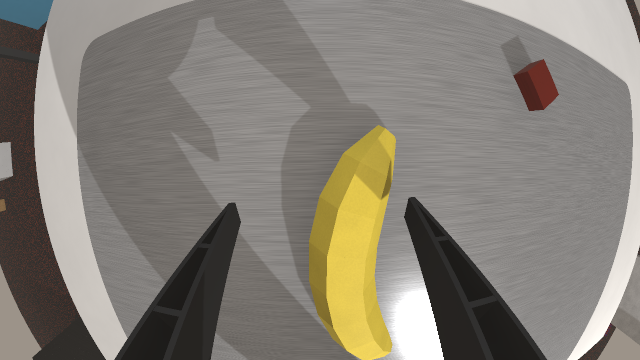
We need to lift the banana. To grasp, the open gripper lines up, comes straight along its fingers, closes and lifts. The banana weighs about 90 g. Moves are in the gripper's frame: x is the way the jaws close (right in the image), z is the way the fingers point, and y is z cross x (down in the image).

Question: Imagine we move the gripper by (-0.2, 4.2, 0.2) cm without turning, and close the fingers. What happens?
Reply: It's held firmly, and lifts cleanly.

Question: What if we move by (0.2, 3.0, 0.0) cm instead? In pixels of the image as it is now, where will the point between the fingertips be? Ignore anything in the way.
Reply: (327, 254)

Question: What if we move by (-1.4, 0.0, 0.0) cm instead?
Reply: (290, 212)
